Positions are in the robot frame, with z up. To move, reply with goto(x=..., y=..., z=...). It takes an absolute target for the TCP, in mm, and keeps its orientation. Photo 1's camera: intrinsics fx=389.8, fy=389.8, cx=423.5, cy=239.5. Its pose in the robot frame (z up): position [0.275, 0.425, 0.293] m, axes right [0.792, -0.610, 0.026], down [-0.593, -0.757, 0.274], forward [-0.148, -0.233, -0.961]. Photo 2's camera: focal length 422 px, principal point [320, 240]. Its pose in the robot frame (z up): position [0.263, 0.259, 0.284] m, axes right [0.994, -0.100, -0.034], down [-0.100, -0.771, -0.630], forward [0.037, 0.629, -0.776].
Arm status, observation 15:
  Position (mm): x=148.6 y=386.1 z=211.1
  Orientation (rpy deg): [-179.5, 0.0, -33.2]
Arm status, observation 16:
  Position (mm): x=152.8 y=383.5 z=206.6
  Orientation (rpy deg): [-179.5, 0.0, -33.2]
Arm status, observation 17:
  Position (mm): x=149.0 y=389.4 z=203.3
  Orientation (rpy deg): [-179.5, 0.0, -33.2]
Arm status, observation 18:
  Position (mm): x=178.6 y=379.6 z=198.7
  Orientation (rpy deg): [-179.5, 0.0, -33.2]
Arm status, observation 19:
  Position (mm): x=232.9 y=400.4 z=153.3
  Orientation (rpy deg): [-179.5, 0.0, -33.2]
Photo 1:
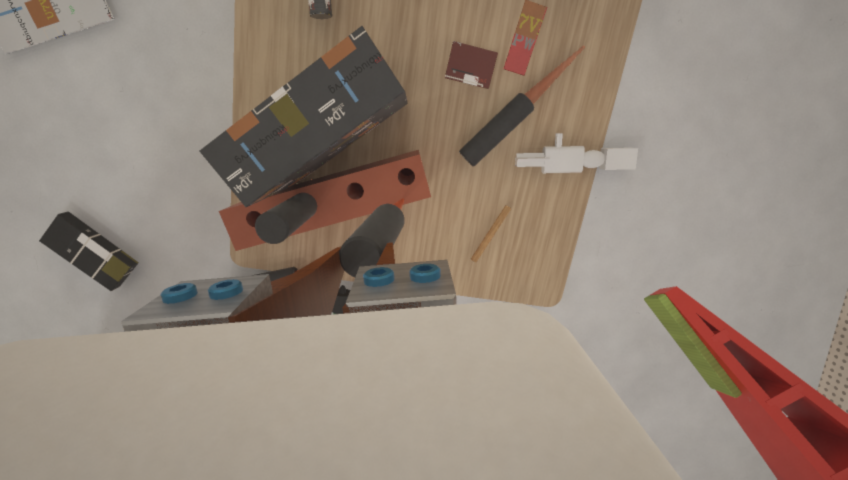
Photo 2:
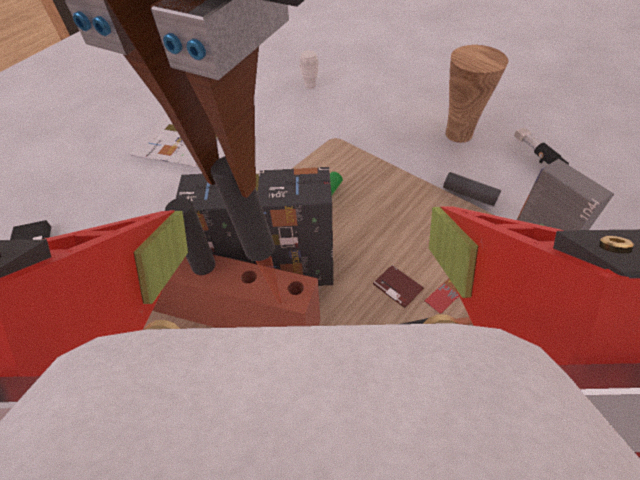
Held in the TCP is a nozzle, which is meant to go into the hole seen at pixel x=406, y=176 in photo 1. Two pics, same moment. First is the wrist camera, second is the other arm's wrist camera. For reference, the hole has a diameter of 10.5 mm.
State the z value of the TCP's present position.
153.3 mm
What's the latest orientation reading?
[-179.5, 0.0, -33.2]
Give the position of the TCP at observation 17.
x=149.0 y=389.4 z=203.3
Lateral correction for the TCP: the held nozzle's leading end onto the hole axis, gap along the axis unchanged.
goto(x=243.3, y=410.0, z=153.3)
